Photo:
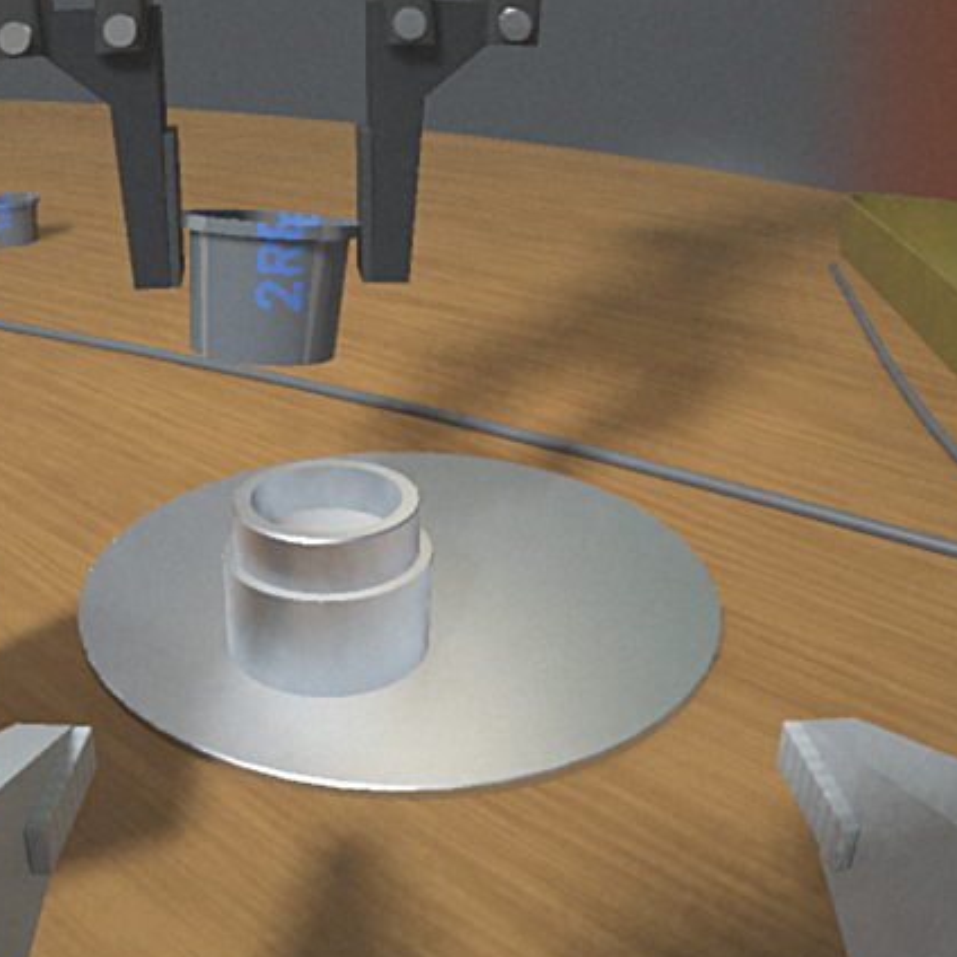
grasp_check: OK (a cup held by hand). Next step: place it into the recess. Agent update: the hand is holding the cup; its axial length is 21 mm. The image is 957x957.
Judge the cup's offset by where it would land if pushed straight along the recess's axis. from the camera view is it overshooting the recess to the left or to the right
to the left
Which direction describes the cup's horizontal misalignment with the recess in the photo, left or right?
Left
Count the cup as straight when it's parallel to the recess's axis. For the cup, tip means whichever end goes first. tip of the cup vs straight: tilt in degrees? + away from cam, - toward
-8°
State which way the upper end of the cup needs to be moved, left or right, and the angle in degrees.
Left, 6 degrees
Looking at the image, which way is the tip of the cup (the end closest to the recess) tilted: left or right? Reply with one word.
left
